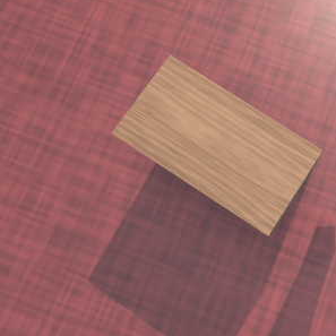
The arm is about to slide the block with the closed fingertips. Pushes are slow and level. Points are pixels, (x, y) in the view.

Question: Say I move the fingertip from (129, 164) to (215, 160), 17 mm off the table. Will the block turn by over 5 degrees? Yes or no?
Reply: Yes
